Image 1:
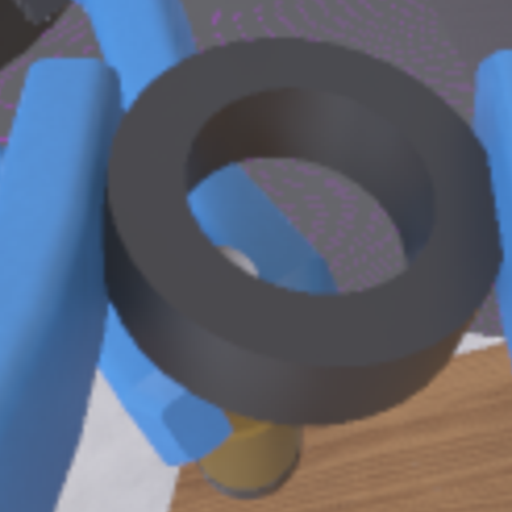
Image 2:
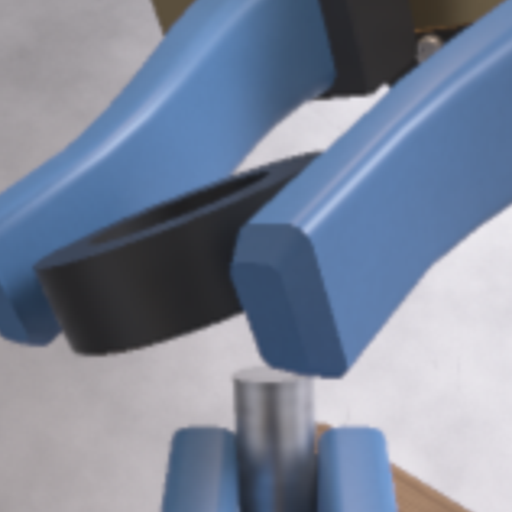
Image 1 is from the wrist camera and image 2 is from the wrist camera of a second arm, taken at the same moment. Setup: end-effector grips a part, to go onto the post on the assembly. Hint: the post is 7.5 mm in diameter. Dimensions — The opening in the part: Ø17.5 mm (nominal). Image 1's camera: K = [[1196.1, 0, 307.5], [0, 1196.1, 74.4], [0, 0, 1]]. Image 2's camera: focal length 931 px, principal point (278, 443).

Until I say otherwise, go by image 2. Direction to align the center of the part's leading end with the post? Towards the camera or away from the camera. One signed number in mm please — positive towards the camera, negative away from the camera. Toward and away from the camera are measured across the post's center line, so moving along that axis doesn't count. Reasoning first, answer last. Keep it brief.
Image 2: leading end at (212, 292), post at (273, 373)
Image 1: leading end at (290, 251), post at (212, 290)
Let g be the gap along the axis, d the offset away from image 2's camera, and s the offset to the right in image 2
s ≈ -5.2 mm
In image 2 it looks 7.6 mm out along the axis: 0.98 g + 0.2 d + 0.01 s = 7.6
In image 1 it looks 1.3 mm out along the axis: 0.31 g - 0.87 d - 0.39 s = 1.3
Solving: g = 7.1 mm, d = 3.4 mm
Answer: 3.4
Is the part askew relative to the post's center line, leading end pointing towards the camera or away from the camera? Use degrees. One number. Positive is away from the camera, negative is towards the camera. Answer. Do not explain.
4
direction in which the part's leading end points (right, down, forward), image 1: [-0.19, 0.67, 0.72]
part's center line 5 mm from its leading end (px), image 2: (192, 241)
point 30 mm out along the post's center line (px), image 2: (259, 16)
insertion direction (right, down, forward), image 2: [0.04, 0.96, 0.28]
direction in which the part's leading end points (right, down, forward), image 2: [0.34, 0.87, 0.34]
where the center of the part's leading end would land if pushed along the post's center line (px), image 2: (216, 368)
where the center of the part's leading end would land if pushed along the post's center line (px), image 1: (291, 281)
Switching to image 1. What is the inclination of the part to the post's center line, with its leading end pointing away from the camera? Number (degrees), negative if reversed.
-13
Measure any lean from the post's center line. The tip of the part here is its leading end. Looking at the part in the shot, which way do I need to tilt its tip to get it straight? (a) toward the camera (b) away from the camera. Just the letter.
b
